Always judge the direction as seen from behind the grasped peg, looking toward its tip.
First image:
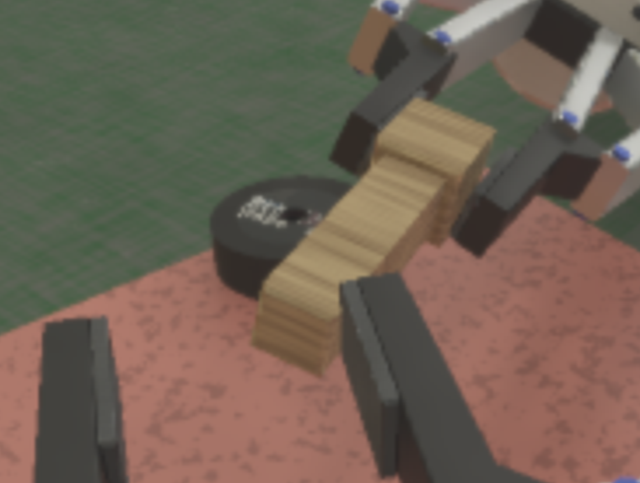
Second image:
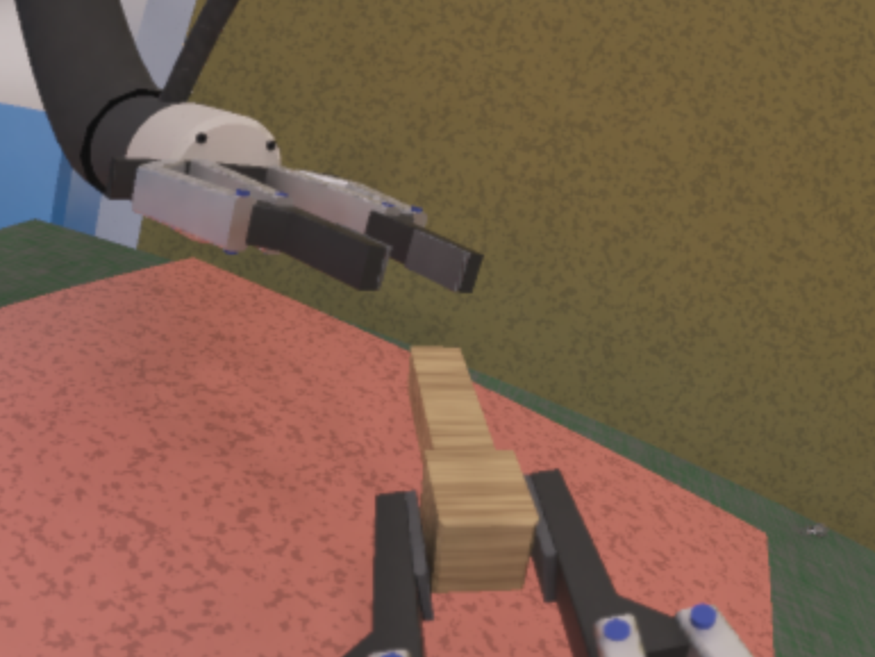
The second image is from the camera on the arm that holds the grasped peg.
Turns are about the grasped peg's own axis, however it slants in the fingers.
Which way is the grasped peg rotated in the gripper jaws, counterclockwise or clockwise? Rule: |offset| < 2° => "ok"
clockwise
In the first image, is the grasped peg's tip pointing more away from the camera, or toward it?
toward
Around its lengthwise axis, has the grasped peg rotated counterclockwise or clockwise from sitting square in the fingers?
clockwise
